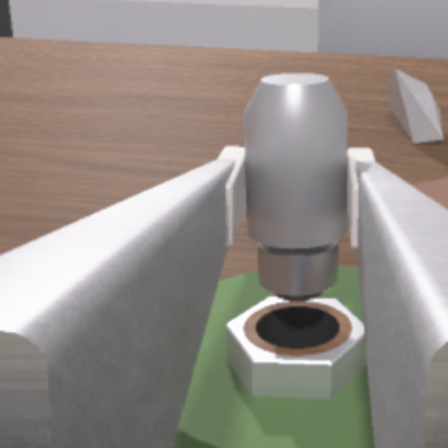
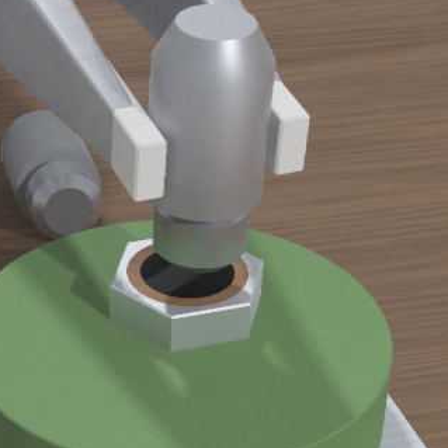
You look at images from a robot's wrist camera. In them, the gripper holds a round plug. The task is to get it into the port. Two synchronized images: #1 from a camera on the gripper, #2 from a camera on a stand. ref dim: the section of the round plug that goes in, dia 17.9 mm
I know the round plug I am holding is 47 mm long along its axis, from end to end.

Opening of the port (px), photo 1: [297, 326]
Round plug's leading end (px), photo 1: [298, 288]
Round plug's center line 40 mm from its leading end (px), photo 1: [295, 113]
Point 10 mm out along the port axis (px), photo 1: [298, 283]
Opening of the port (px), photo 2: [187, 271]
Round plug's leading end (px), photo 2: [198, 254]
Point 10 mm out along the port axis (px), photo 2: [189, 227]
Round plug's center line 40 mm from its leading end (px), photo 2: [213, 61]
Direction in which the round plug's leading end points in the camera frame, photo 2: [-0.03, 0.76, 0.65]
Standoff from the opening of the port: 0.0067 m
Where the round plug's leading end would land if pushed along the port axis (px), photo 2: [196, 284]
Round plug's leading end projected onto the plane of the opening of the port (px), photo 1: [298, 316]
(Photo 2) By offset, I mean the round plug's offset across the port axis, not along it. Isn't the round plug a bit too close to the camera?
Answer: Yes
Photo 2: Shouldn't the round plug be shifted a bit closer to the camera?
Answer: No
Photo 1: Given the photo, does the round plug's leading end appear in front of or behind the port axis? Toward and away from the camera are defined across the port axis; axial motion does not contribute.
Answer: Behind
